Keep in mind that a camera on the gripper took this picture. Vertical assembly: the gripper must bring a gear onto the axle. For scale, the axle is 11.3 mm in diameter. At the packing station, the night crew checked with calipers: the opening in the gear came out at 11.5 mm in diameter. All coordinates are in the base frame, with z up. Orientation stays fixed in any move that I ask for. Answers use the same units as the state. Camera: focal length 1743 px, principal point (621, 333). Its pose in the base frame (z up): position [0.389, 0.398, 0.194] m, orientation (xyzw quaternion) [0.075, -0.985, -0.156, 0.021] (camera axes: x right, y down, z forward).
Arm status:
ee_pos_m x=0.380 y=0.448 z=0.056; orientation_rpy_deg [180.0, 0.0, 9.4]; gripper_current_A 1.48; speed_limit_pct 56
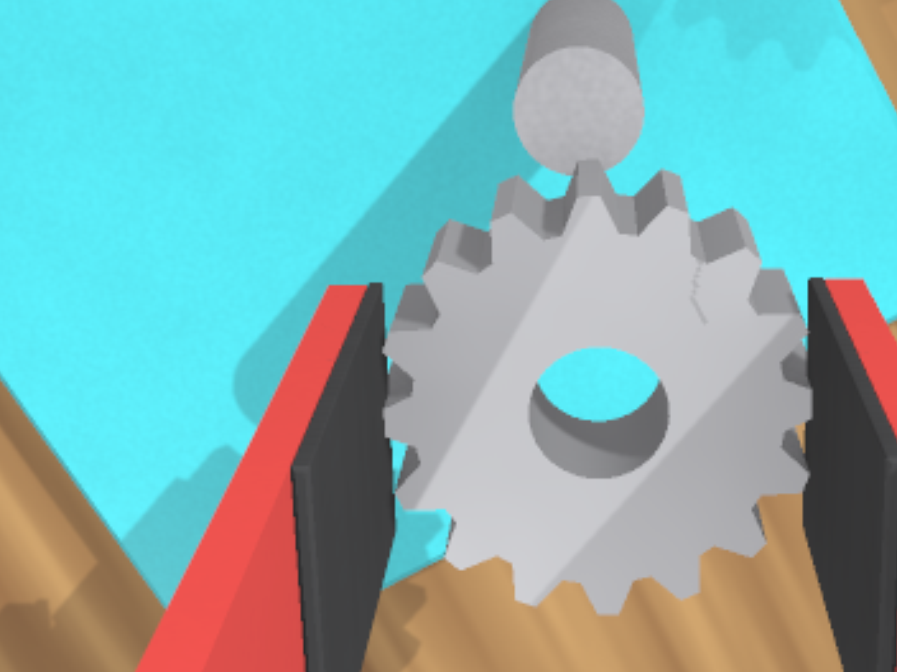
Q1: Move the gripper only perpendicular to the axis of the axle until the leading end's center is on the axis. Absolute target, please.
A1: x=0.385 y=0.427 z=0.056

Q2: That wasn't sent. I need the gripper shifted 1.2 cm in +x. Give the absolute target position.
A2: x=0.392 y=0.448 z=0.056
